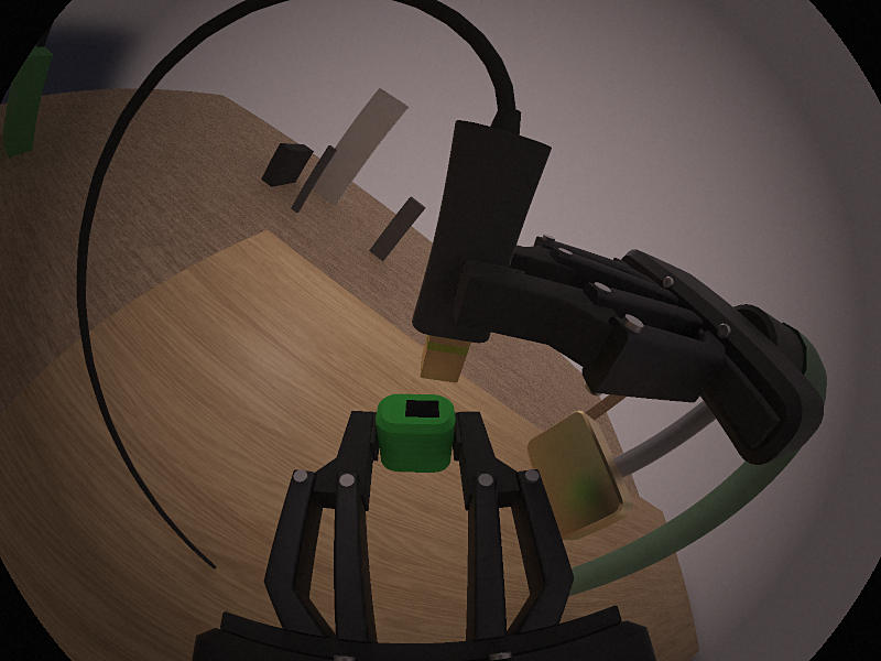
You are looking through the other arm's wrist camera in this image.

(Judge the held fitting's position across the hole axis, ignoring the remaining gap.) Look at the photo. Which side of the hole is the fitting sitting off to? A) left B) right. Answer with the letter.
B

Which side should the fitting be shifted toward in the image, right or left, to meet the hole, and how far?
Left, 5 mm

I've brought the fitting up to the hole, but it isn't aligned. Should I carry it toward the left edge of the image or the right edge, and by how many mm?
The left edge, 5 mm

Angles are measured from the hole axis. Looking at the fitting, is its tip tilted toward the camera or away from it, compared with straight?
away

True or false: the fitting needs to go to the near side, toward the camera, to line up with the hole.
False

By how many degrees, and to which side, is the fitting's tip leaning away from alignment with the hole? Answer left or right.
9 degrees, left

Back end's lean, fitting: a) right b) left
a

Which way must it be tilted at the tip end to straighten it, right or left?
right
